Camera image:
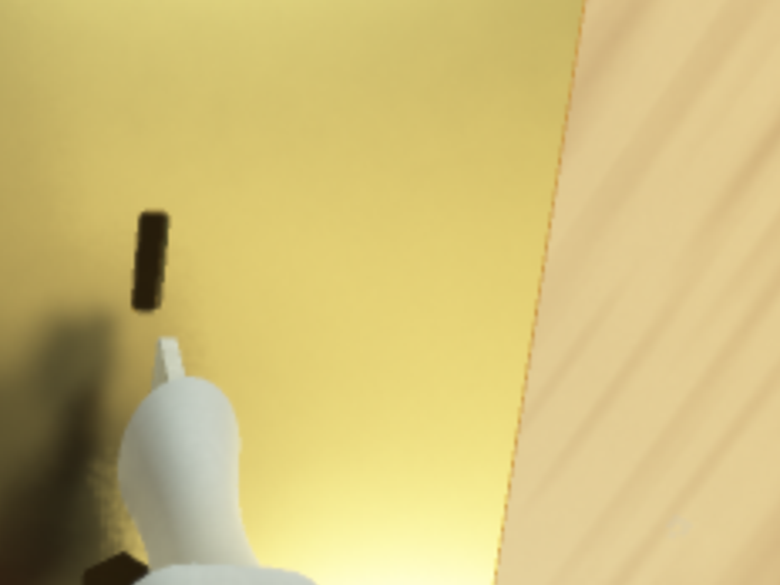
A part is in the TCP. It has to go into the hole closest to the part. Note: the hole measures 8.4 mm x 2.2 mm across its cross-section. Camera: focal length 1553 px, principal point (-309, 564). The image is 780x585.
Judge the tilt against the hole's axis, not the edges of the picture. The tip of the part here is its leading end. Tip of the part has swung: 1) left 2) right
2
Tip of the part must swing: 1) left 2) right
1
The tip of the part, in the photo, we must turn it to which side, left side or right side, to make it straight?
left
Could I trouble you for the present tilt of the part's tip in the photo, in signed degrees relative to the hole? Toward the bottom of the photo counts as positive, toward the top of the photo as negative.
-19°
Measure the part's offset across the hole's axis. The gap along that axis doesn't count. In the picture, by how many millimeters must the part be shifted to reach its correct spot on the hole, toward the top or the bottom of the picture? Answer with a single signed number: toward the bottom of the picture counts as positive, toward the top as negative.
-7.8 mm
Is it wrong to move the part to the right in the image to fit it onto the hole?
No
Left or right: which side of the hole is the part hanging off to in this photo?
left
